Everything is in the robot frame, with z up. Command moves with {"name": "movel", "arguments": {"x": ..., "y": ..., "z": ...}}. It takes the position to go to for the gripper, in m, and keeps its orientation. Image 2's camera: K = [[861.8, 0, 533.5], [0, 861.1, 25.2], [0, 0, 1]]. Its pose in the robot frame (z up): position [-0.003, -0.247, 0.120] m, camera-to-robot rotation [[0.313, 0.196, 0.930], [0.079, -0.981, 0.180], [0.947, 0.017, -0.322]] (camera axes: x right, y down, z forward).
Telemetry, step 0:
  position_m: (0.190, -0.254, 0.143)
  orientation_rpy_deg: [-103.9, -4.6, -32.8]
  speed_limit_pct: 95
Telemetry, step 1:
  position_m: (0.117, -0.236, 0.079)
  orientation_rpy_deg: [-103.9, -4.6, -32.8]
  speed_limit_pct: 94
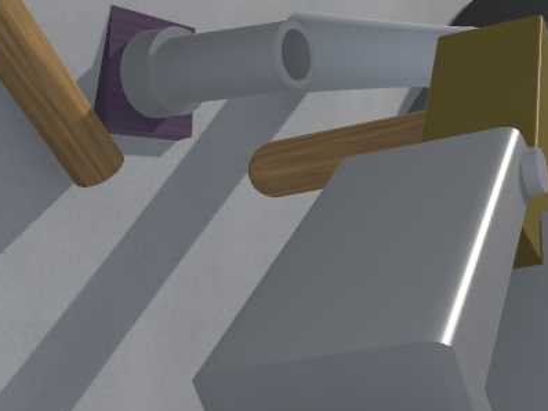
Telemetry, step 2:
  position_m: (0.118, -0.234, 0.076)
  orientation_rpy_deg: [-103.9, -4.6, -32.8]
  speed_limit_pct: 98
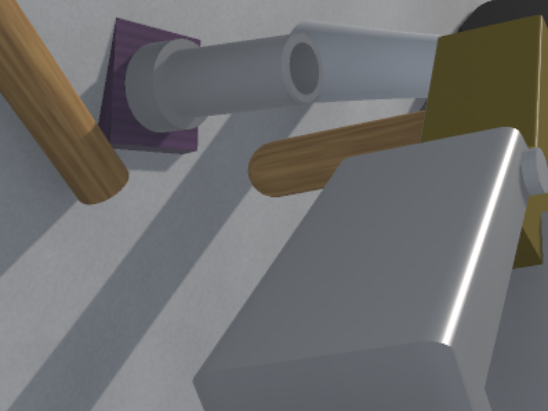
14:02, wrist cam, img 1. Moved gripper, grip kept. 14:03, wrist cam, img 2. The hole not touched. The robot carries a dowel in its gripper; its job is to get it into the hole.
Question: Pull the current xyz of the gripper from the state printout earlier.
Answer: (0.118, -0.234, 0.076)

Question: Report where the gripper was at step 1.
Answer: (0.117, -0.236, 0.079)
